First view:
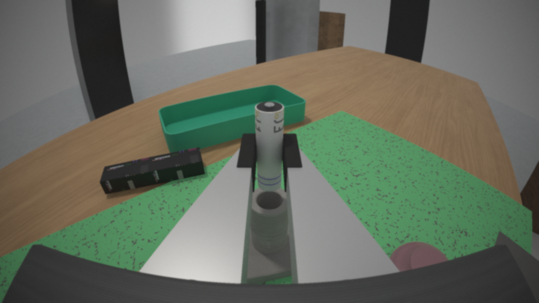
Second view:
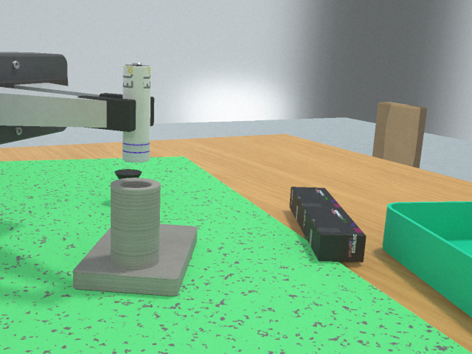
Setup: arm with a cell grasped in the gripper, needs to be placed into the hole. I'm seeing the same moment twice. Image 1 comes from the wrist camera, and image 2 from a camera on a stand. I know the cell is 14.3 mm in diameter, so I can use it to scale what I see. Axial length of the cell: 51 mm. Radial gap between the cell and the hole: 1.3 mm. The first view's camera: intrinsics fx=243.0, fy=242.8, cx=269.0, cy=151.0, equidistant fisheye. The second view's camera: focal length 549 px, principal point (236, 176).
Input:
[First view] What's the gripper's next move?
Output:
It's lined up and straight, so push it straight in.
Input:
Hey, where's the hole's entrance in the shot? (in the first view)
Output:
(269, 199)
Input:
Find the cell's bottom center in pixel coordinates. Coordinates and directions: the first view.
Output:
(269, 183)
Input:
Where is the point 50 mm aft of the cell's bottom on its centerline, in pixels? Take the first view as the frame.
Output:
(269, 106)
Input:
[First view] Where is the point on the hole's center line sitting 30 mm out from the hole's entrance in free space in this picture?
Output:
(269, 161)
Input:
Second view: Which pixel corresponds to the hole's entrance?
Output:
(135, 183)
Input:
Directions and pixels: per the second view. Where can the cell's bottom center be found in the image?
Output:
(136, 160)
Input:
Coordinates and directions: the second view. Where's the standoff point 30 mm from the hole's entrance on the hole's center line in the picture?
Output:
(136, 128)
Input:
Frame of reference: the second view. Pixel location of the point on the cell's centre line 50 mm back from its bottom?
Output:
(137, 65)
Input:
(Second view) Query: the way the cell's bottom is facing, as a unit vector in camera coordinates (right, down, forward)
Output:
[-0.05, 0.97, 0.23]
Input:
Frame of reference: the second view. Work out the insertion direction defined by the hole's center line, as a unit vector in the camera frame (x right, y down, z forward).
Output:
[-0.05, 0.97, 0.23]
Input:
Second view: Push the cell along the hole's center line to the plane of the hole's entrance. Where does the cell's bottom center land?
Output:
(135, 183)
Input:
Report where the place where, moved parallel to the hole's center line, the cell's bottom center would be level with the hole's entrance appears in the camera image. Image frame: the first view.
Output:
(269, 199)
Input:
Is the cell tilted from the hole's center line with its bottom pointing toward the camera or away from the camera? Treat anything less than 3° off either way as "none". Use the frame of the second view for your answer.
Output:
none
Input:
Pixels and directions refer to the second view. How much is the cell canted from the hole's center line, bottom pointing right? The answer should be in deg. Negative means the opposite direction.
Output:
0
